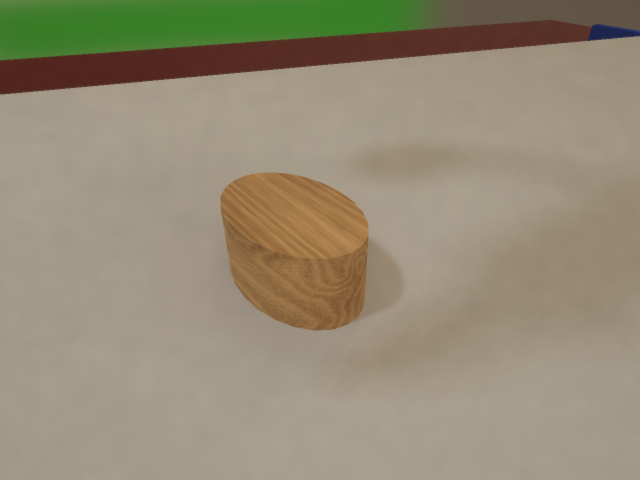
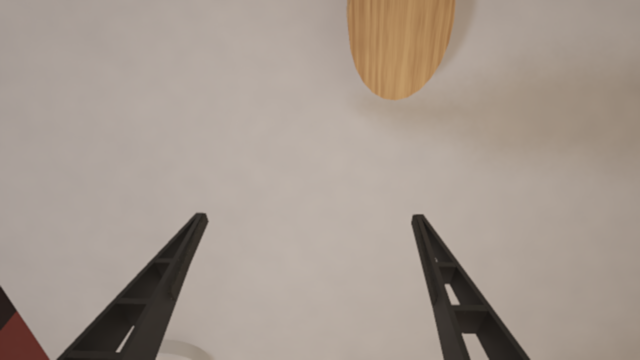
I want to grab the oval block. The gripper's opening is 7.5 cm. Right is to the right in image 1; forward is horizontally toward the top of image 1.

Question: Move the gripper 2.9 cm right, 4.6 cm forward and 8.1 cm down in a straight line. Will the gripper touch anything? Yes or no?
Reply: No
